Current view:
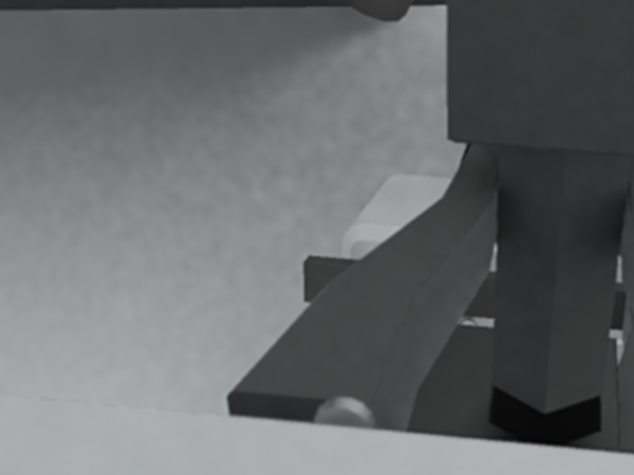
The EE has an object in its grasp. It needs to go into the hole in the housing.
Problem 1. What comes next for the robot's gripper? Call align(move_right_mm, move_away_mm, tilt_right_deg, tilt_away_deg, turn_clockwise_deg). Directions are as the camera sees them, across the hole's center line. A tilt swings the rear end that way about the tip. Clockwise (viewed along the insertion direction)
align(-0.1, -0.3, 0, 0, 0)

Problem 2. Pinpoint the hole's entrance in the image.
(545,400)

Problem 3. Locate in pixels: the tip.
(548,366)

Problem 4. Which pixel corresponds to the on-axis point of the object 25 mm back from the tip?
(556,260)

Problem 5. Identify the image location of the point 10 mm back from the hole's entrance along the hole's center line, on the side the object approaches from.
(548,362)

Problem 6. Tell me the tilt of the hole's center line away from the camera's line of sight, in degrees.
44

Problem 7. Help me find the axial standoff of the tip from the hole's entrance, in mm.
8.9

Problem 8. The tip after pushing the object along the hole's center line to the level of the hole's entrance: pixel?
(545,399)

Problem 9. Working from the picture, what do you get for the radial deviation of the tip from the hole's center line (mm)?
0.3
